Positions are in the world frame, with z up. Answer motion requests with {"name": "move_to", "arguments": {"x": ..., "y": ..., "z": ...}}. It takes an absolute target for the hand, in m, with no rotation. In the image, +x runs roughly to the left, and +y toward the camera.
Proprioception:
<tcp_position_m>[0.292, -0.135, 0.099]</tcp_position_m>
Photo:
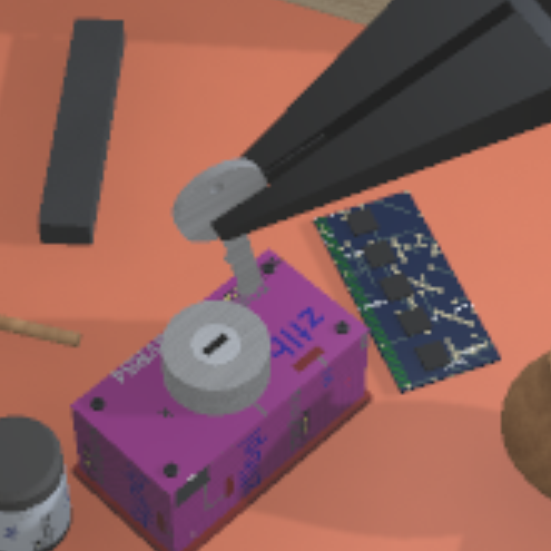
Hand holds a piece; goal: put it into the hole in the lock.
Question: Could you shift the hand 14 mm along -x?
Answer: {"name": "move_to", "arguments": {"x": 0.278, "y": -0.135, "z": 0.099}}

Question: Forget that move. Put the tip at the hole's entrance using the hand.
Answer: {"name": "move_to", "arguments": {"x": 0.302, "y": -0.125, "z": 0.088}}
